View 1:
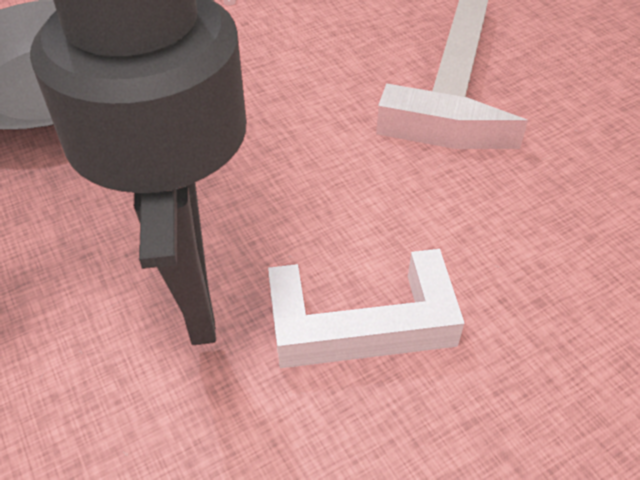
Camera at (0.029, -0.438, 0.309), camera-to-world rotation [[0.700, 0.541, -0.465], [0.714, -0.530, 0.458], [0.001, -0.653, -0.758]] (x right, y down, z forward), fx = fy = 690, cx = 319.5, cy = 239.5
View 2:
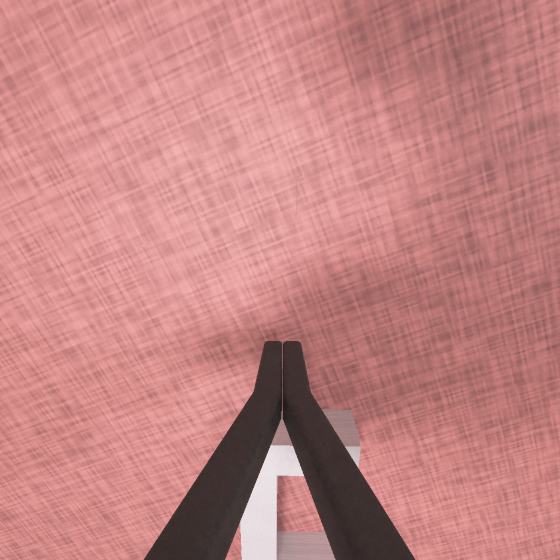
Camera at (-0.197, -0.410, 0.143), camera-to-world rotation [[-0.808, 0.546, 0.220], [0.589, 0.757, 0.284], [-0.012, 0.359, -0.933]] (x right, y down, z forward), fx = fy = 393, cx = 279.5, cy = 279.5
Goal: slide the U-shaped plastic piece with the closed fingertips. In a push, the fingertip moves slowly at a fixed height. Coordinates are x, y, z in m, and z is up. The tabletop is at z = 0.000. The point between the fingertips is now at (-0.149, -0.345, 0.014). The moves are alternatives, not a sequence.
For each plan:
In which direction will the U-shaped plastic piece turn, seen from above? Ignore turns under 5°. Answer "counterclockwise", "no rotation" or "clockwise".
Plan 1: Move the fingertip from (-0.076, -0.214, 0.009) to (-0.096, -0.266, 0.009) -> no rotation
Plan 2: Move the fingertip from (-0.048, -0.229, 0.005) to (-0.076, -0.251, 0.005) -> no rotation
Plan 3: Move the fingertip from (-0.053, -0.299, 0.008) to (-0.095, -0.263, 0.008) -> counterclockwise
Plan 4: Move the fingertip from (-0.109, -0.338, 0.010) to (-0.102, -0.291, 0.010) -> clockwise
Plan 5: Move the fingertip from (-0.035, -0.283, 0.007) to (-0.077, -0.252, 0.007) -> counterclockwise
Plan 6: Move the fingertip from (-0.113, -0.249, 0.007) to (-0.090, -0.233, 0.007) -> clockwise
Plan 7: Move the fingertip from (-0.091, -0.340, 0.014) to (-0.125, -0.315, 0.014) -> clockwise
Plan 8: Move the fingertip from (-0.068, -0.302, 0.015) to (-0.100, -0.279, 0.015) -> no rotation
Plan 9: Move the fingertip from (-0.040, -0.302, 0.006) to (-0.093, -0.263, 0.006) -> counterclockwise
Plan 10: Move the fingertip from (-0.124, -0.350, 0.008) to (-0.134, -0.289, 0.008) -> clockwise
